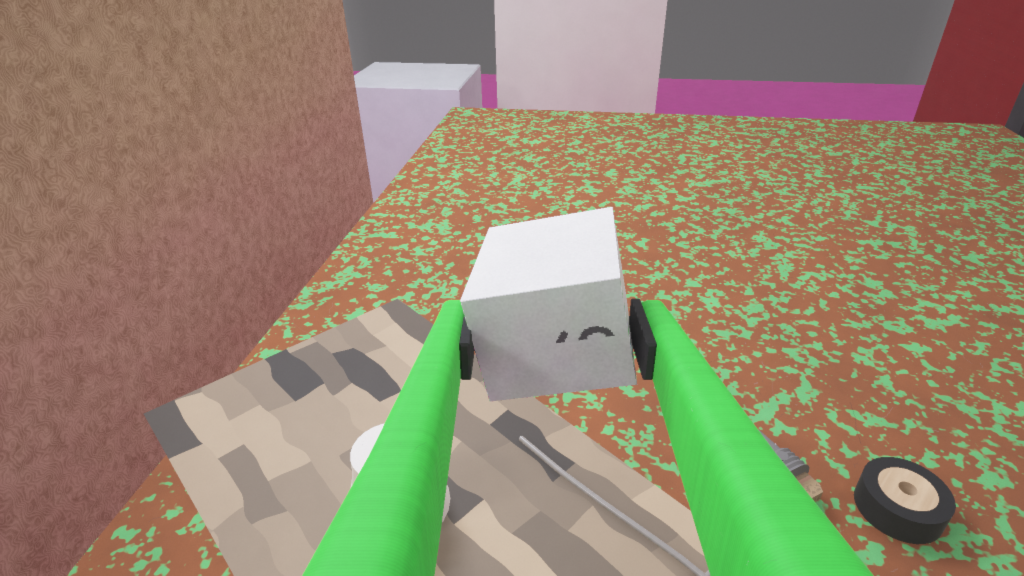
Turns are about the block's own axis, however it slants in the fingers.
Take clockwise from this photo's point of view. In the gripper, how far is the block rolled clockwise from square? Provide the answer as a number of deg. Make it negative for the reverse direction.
-12.3
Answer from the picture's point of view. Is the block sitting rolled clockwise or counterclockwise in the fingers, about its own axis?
counterclockwise
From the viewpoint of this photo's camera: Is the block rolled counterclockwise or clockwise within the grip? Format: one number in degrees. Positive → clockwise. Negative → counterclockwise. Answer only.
-12.3
